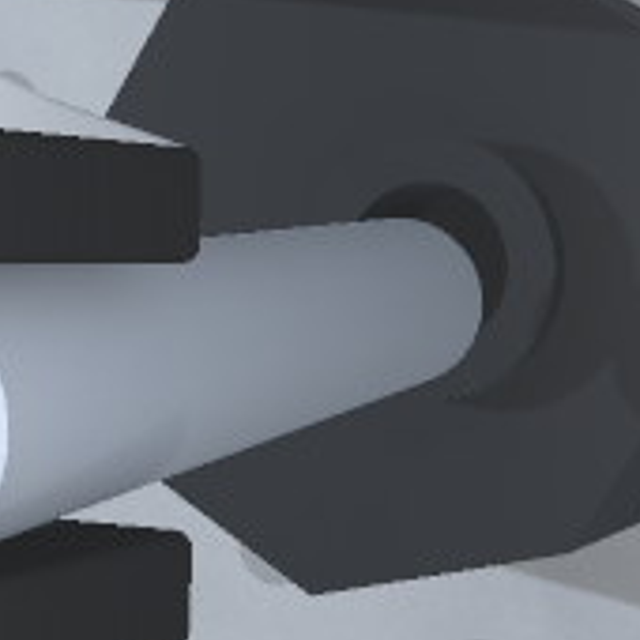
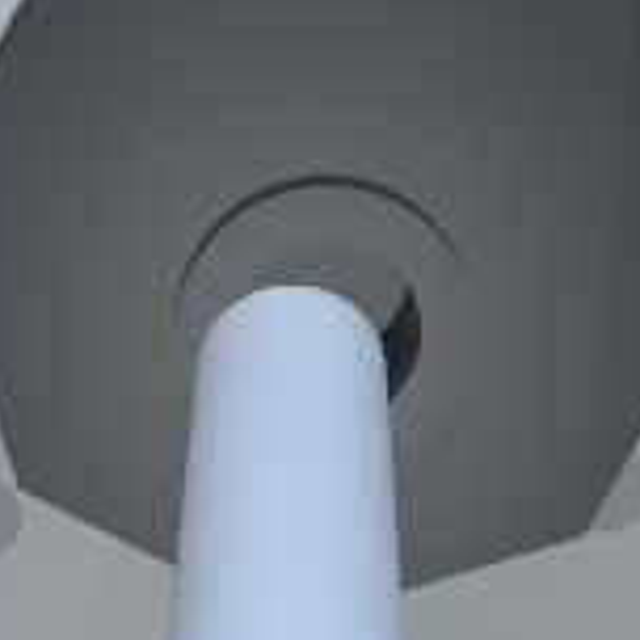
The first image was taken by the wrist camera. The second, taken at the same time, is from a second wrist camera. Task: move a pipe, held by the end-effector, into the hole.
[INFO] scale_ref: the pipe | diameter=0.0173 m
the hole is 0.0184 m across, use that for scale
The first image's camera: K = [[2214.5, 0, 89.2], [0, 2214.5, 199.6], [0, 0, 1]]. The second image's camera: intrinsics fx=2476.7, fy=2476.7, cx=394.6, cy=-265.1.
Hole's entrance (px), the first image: (425, 266)
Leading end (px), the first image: (399, 301)
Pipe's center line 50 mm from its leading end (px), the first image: (240, 338)
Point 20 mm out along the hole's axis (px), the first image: (357, 267)
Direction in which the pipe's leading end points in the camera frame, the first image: [0.39, -0.02, 0.92]
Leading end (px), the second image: (291, 374)
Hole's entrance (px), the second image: (325, 332)
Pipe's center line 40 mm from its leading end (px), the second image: (287, 607)
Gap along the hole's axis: 0.91 cm
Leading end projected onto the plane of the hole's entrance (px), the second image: (288, 340)
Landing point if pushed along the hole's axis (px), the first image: (429, 299)

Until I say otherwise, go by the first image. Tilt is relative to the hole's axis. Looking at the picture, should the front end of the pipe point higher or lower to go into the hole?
lower

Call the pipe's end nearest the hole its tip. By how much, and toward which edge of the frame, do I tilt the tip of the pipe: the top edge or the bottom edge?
3° toward the bottom edge

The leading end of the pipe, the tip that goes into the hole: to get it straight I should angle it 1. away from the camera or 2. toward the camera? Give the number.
2

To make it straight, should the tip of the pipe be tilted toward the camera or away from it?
The tip should be tilted 5° toward the camera.
